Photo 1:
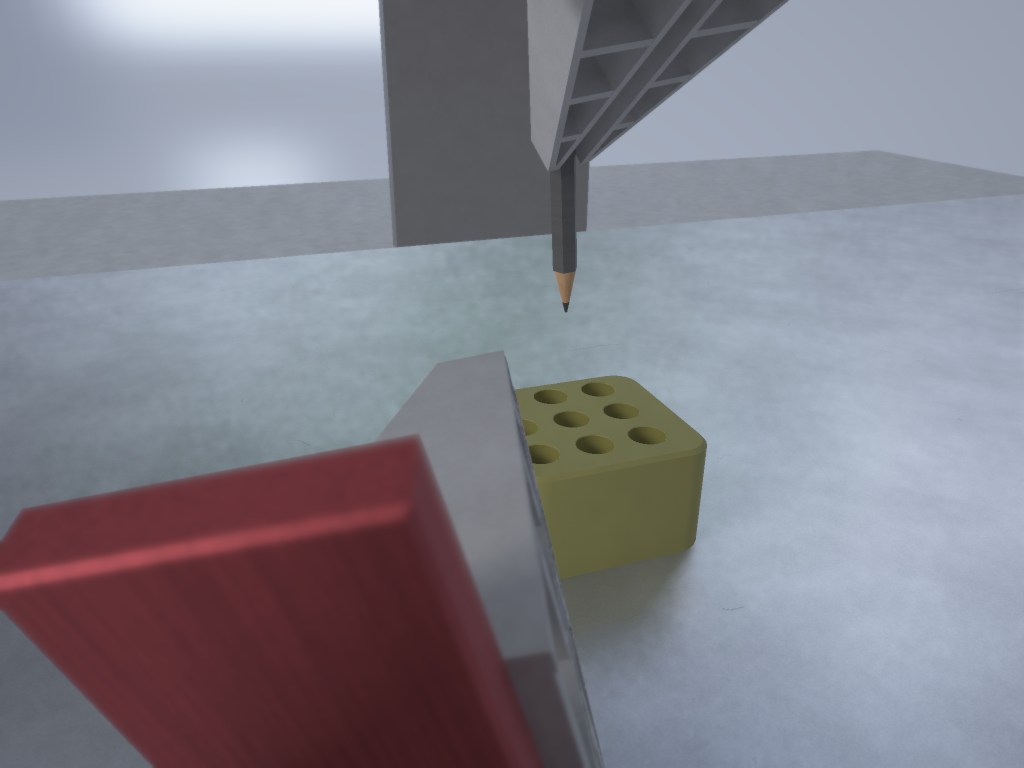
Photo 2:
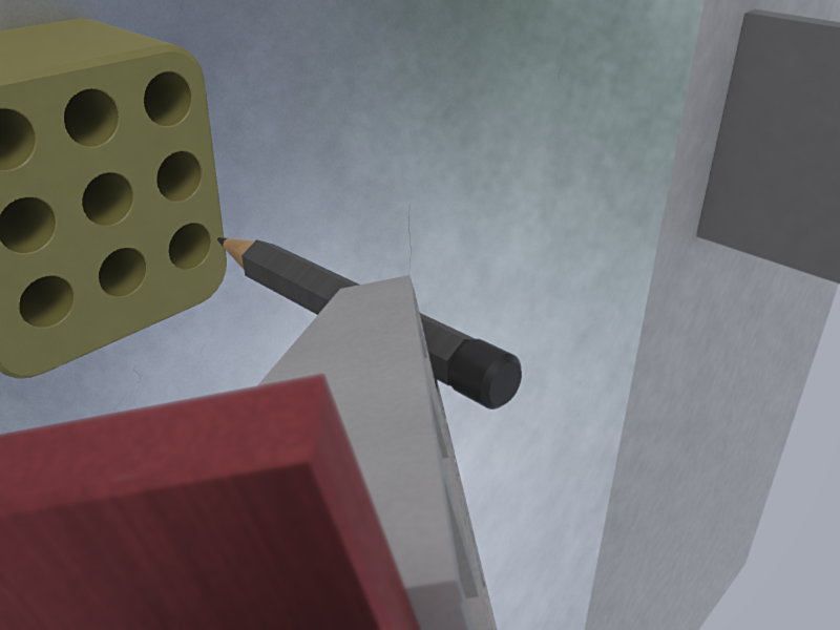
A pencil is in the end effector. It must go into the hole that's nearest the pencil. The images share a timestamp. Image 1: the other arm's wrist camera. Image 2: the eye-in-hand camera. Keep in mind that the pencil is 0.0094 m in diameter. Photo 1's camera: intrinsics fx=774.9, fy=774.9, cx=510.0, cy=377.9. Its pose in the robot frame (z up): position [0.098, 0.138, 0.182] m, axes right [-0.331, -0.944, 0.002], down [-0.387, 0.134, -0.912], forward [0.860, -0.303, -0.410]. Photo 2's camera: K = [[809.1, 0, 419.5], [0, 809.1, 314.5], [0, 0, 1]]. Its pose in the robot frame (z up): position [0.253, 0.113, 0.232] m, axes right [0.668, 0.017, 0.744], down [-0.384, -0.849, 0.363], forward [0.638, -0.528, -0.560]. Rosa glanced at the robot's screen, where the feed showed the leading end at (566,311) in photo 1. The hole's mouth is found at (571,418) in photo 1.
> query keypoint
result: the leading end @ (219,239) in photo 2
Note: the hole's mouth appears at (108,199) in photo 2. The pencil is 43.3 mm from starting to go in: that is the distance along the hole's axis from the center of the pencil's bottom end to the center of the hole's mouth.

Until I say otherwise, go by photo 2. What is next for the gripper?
Swing the pencil's rear end 8° further from the camera, pivoting on its leading end. Shift the pencil 4 mm toward the bottom of the picture. Then guide it straight in.
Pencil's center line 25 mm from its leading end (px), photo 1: (564,248)
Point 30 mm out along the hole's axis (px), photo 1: (574,347)
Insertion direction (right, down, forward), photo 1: [0.00, 0.91, 0.41]
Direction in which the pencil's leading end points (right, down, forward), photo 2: [-0.67, -0.32, 0.67]
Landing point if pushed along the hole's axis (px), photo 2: (118,187)
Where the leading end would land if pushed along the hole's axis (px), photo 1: (562,416)
